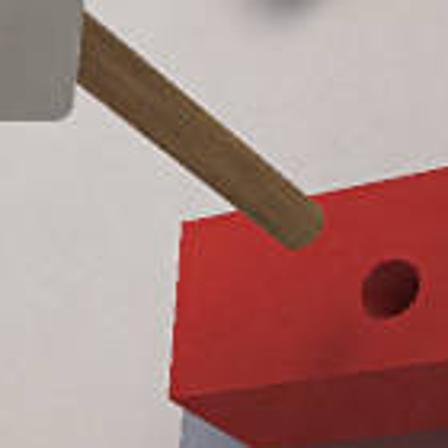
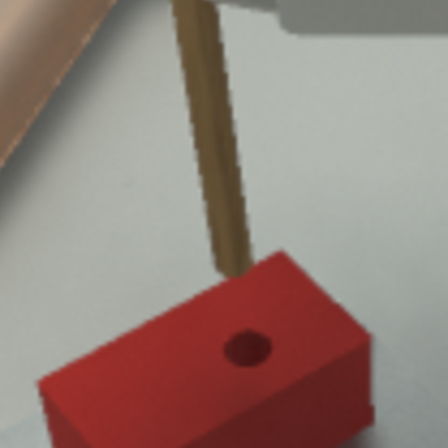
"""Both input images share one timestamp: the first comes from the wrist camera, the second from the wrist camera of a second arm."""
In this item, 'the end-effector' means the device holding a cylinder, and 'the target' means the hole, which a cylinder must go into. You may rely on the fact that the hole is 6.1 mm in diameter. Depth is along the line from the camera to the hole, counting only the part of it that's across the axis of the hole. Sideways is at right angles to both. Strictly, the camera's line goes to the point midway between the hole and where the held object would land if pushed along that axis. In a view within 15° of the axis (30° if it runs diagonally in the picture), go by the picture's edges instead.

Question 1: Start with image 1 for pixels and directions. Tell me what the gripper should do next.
Swing the cylinder's rear end 2° closer to the camera, pivoting on its tip. Move the cylinder 0.6 mm up in the image and 0.6 mm closer to the camera. Then guide it straight in.
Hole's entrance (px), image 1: (389, 288)
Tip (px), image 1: (302, 226)
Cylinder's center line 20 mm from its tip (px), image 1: (182, 129)
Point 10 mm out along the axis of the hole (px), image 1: (342, 249)
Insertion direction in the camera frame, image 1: [0.61, 0.27, 0.74]
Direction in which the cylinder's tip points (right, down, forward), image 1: [0.63, 0.29, 0.72]
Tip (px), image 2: (233, 264)
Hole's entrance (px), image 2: (247, 348)
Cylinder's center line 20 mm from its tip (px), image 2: (215, 142)
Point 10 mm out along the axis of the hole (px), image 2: (242, 295)
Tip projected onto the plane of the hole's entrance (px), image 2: (242, 351)
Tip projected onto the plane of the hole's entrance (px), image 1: (381, 290)
